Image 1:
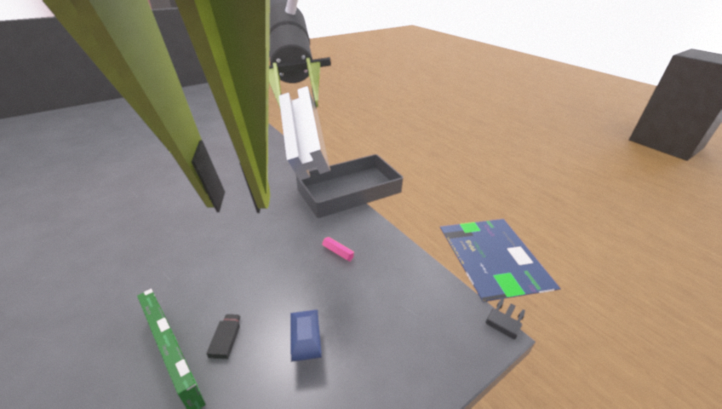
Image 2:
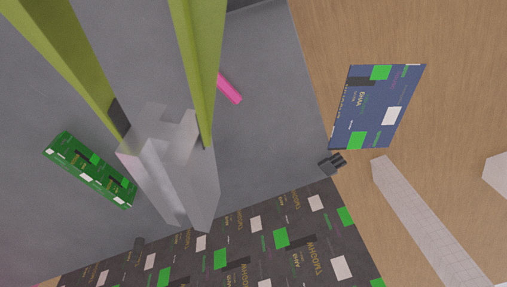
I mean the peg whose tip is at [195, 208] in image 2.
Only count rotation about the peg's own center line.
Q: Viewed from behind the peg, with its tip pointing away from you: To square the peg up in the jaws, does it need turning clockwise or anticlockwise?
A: Anticlockwise

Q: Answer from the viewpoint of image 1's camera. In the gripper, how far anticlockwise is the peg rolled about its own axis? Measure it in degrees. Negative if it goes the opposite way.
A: +12

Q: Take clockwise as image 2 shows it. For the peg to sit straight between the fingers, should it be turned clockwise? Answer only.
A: No
